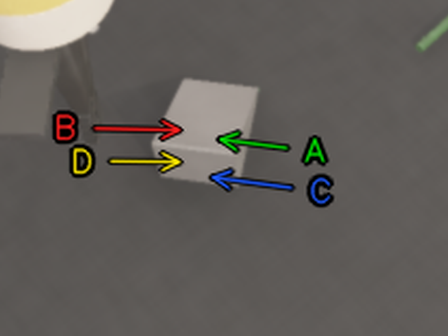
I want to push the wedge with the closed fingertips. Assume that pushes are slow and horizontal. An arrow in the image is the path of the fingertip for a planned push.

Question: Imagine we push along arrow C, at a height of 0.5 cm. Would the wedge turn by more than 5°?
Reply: Yes.

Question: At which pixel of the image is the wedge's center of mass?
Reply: [205, 135]

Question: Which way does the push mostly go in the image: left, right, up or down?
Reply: left

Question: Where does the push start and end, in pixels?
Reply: From [291, 187] to [213, 177]
